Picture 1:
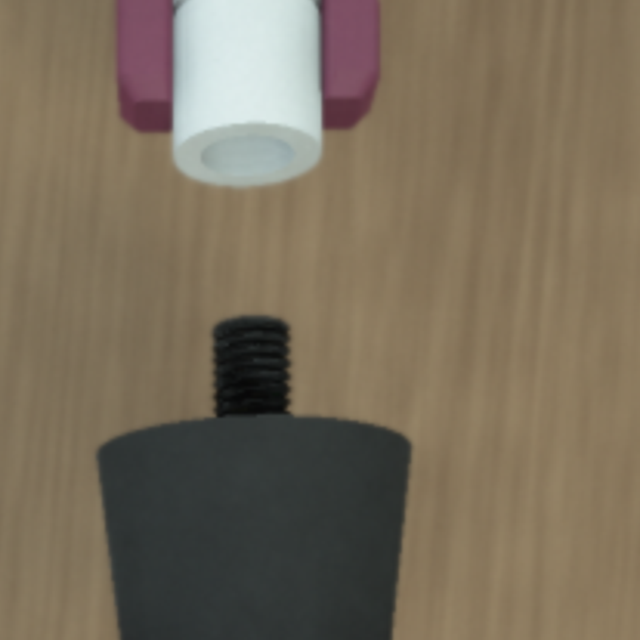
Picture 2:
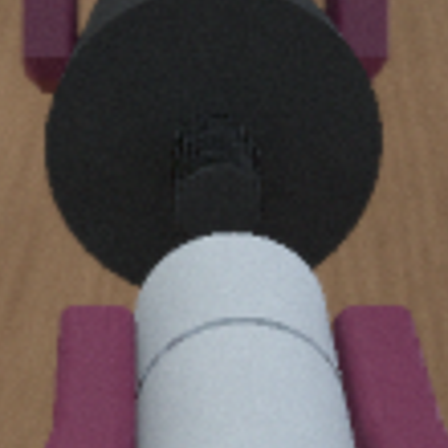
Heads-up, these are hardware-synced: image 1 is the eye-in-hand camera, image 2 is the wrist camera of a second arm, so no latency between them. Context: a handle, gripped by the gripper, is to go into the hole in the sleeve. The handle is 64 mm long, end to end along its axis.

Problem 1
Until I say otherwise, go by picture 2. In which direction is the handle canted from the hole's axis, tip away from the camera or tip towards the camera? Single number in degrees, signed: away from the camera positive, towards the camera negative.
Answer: 0.0

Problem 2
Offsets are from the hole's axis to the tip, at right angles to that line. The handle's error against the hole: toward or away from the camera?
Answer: Toward

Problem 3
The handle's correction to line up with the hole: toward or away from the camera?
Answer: Away

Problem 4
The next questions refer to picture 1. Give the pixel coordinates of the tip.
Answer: (251, 326)

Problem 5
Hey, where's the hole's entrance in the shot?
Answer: (247, 156)

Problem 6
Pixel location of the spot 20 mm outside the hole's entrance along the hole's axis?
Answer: (249, 351)

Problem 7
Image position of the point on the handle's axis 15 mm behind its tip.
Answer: (252, 476)

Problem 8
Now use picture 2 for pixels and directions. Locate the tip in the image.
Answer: (219, 208)

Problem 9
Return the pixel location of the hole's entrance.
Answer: (230, 320)

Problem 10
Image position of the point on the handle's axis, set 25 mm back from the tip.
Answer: (207, 102)

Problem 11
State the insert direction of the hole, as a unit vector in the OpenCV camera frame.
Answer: [0.00, 0.50, -0.87]

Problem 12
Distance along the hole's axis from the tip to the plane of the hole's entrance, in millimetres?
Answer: 17.9 mm

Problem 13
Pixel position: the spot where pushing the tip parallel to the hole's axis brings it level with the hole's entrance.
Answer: (229, 303)

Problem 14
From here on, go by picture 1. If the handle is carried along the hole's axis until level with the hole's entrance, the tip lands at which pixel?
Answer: (248, 149)

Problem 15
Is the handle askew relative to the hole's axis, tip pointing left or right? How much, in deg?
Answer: 0.0 deg

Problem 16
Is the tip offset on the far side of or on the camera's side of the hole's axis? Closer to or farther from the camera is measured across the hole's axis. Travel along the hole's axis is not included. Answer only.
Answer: Camera's side

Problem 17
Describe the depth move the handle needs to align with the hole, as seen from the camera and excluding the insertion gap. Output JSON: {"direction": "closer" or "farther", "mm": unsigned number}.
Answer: {"direction": "farther", "mm": 1.5}
